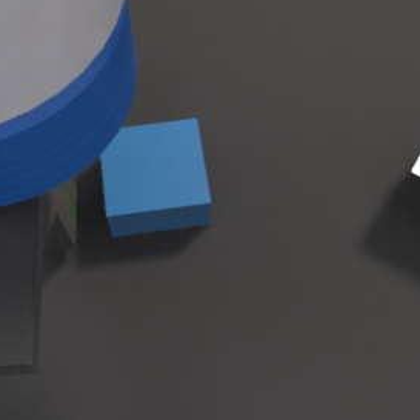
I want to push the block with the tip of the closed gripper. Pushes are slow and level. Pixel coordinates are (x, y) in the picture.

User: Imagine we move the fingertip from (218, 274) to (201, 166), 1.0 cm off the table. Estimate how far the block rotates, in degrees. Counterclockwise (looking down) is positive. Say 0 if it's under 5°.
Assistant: 52
